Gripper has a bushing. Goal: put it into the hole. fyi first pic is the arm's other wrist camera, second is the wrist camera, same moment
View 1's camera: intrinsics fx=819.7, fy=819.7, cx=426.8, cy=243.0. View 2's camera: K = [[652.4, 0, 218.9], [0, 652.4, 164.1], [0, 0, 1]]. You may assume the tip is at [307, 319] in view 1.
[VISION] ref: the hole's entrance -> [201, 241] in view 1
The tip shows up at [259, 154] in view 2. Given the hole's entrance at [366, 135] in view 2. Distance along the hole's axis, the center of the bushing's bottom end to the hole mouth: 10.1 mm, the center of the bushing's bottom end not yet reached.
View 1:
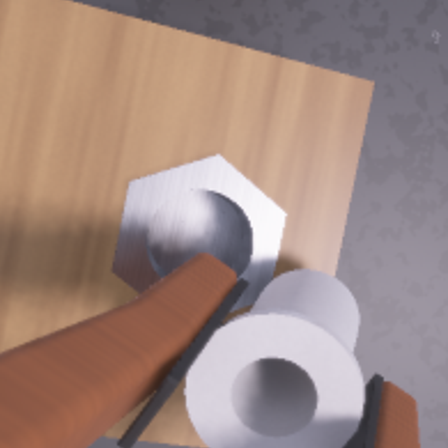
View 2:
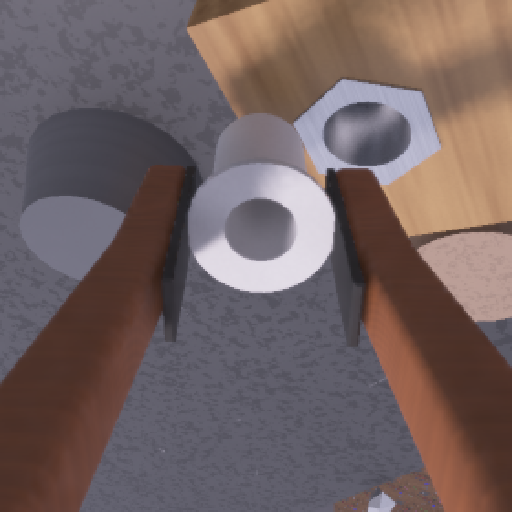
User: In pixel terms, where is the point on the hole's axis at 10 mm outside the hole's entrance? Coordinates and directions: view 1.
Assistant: [203, 244]

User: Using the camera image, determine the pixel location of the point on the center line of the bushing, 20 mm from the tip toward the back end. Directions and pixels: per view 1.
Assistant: [289, 361]

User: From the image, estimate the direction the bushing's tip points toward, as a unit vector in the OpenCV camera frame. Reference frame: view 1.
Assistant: [0.01, -0.26, 0.97]

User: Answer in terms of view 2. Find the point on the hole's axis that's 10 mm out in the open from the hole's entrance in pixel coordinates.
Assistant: [365, 166]

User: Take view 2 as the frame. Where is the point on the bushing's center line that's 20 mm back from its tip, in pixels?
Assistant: [260, 195]

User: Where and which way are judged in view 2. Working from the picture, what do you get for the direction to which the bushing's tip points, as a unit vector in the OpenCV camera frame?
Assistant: [0.05, -0.42, 0.91]

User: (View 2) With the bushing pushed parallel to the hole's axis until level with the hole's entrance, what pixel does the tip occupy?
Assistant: [265, 124]

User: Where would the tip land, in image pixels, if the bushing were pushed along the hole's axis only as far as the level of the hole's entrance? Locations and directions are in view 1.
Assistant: [298, 311]

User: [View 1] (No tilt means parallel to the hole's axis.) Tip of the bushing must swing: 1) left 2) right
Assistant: 1

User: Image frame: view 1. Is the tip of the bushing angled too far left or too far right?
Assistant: Too far right

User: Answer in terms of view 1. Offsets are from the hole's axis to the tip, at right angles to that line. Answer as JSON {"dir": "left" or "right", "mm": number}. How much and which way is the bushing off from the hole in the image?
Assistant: {"dir": "right", "mm": 18.6}

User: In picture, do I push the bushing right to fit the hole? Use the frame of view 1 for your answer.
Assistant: No

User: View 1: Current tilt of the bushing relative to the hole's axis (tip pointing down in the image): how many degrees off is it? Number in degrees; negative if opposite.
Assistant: -12

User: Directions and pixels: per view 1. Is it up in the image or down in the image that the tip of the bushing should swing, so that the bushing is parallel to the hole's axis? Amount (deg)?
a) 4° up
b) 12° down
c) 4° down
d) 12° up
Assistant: b

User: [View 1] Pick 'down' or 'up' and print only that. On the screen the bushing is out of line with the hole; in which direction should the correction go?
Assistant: up

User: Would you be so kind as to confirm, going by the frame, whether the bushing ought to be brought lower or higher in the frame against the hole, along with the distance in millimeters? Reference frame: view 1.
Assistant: Higher, 14.4 mm

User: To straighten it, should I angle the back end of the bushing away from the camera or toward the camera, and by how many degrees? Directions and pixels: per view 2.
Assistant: Away from the camera, 21 degrees

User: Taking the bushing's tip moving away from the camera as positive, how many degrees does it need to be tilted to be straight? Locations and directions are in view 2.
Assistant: -21°
